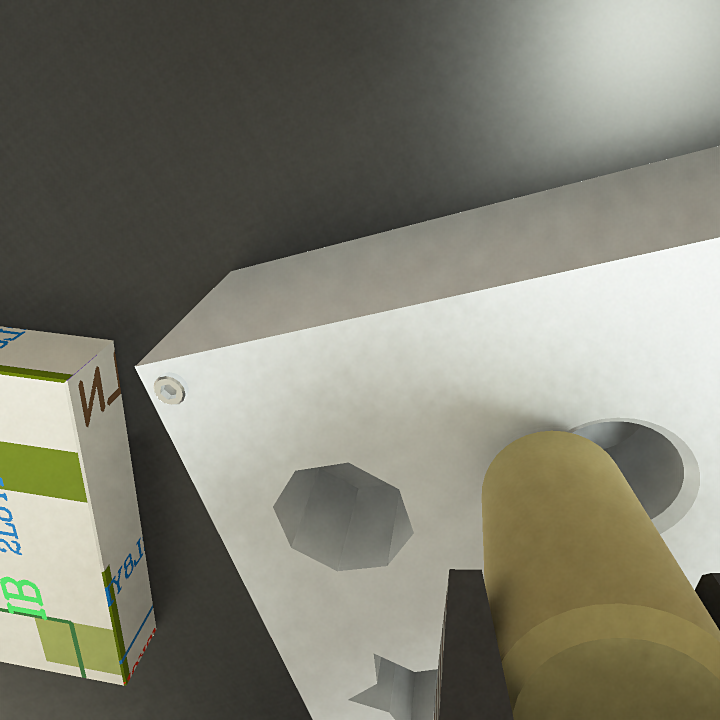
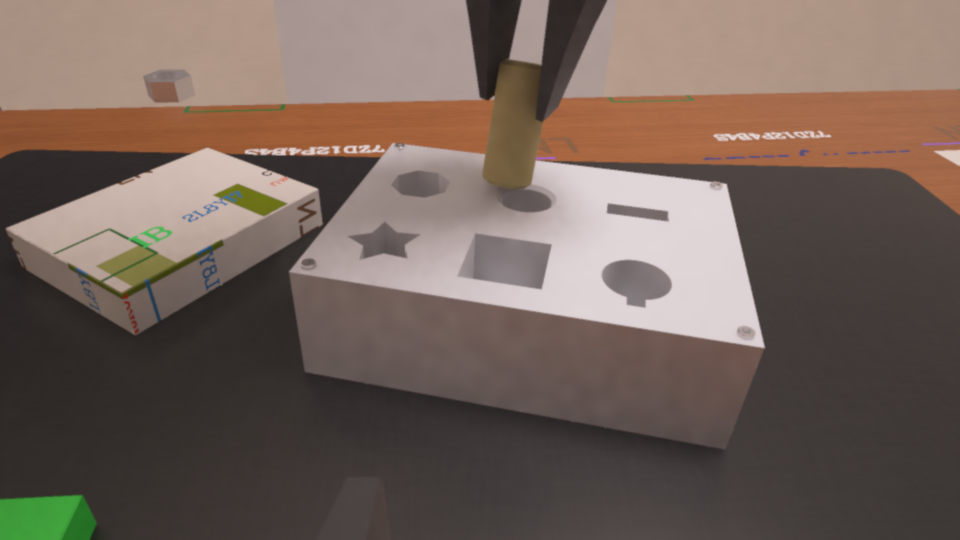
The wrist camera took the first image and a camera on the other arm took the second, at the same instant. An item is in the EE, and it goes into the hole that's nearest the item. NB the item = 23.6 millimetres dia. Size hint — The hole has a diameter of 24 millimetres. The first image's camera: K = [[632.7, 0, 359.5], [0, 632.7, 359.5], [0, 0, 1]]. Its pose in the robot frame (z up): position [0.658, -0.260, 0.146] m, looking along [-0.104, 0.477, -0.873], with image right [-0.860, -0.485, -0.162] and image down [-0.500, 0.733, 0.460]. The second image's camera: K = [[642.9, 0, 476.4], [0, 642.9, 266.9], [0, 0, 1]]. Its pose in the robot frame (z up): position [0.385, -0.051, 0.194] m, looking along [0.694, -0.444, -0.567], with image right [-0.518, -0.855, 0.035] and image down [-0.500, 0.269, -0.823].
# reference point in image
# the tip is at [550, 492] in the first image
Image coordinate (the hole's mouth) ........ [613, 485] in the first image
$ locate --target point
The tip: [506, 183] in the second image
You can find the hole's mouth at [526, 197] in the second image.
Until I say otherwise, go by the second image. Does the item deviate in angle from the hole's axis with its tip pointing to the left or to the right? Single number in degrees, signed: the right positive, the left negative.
-6

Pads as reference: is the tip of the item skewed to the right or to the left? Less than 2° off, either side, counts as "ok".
Right

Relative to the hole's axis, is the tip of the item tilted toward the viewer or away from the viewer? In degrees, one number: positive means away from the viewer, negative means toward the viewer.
-15

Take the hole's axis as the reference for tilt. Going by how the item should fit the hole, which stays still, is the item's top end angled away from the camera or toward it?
The top end is angled 15 degrees away from the camera.

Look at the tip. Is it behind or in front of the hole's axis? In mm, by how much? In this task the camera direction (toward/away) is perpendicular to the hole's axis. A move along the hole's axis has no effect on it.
Behind, 4.7 mm

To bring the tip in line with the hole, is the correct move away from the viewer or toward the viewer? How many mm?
Toward, 4.7 mm
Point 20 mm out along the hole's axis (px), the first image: [638, 570]
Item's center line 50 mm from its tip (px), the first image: [613, 699]
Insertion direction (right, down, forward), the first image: [0.16, -0.46, 0.87]
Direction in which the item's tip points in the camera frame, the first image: [0.17, -0.20, 0.97]
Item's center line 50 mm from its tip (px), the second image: [525, 73]
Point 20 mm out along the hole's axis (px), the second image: [529, 158]
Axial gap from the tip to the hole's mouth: 4.1 mm
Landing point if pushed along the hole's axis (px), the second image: [505, 191]
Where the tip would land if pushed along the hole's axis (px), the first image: [548, 477]
